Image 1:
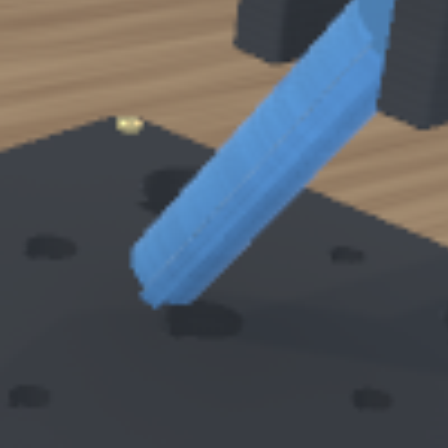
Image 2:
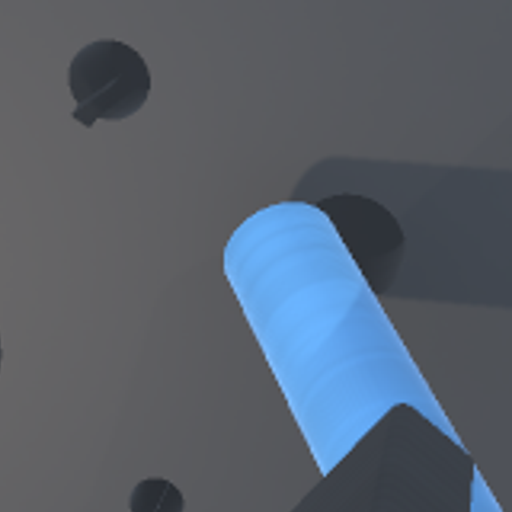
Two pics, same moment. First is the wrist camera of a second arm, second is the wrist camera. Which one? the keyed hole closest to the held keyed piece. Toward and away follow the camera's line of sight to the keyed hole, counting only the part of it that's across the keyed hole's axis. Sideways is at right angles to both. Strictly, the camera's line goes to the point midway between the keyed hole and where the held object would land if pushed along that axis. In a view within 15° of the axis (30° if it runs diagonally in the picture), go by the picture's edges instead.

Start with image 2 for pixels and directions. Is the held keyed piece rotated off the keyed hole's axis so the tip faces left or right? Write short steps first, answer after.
Tip at (280, 250)
20 mm back along its center line: (354, 389)
If it were straight, that would be at (240, 323)
The difference has a component of 132.2 px right
At about 12.09 px/mm, that's 132.2 / 12.09 = 10.9 mm
Its rear end leans asin(10.9 / 20) = 33° that way, so its tip points left
Answer: left

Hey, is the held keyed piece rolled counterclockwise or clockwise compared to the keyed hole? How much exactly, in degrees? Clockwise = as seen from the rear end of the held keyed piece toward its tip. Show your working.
Across its tip, its midline runs from (225, 252) to (333, 248)
Matched to the keyed hole, that would run from (234, 232) to (323, 267)
So it's rolled about 25° counterclockwise
Answer: counterclockwise, 25°

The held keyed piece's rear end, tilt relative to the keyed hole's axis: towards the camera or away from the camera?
away
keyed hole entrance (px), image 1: (203, 319)
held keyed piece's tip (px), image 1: (166, 270)
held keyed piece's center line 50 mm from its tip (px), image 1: (384, 36)
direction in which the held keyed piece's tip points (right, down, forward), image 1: [-0.52, 0.46, 0.72]
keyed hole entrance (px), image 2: (348, 249)
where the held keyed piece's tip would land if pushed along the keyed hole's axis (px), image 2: (289, 232)
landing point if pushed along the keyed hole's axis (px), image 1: (162, 308)

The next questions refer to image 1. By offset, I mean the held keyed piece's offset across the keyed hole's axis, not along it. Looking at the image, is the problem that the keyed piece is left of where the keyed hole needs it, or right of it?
It's left of it.

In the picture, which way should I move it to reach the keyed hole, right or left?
right
